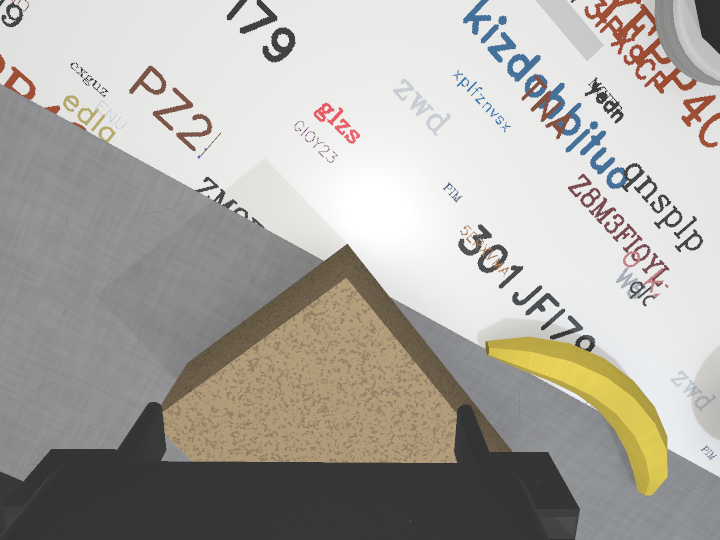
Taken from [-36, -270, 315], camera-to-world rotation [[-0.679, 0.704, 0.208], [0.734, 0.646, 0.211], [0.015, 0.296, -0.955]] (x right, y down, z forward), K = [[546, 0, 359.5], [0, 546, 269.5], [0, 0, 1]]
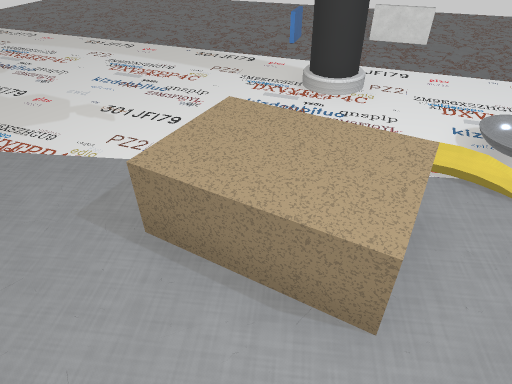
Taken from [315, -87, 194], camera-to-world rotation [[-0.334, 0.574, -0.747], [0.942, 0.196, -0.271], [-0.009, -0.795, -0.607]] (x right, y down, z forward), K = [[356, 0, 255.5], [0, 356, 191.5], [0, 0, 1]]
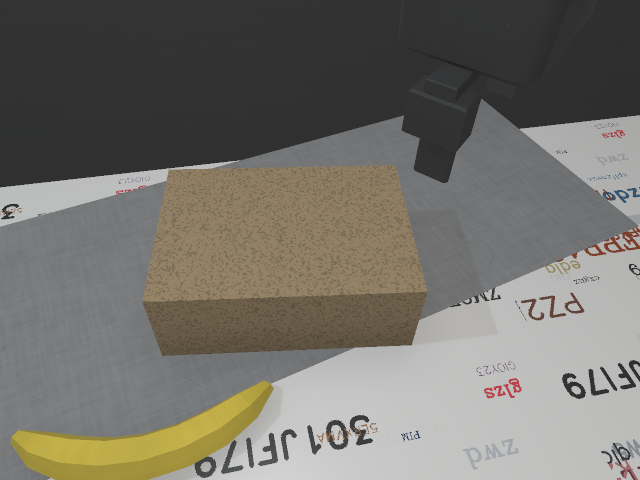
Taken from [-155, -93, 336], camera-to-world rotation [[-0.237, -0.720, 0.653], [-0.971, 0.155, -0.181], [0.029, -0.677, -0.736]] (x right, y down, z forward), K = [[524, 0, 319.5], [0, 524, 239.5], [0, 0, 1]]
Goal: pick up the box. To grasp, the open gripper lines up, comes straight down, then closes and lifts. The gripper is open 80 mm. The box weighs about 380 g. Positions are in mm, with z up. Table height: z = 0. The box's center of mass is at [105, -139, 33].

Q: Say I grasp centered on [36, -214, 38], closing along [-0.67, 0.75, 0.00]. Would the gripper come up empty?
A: Yes
